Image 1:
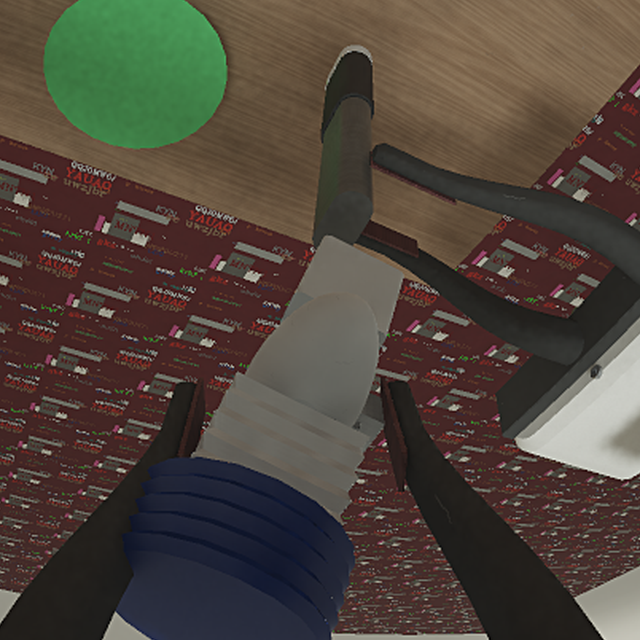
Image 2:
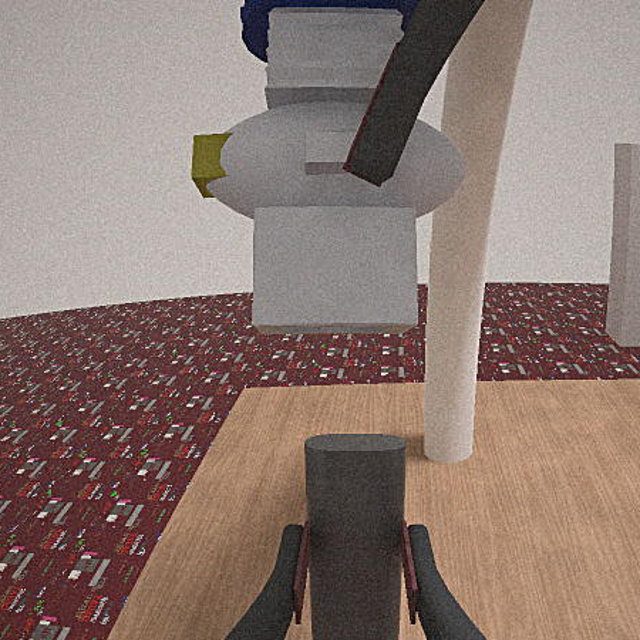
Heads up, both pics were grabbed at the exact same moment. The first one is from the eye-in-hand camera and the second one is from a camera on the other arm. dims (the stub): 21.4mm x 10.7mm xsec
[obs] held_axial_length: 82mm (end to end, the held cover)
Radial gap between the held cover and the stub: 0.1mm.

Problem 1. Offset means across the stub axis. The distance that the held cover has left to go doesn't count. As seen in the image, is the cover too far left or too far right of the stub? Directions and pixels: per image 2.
Too far left
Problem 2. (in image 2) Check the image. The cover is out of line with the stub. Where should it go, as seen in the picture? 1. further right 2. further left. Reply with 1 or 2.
1
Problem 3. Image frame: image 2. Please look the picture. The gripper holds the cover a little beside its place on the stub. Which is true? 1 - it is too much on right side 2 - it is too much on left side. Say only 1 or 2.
2
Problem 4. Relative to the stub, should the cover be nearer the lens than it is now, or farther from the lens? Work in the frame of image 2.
Farther
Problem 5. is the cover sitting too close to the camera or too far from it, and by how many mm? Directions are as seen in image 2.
too close to the camera, 2.0 mm
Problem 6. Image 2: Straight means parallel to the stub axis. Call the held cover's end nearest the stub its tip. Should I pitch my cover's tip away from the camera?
Yes.
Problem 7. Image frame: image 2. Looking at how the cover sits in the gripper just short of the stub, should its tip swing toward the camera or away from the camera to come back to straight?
Its tip should swing 13° away from the camera.
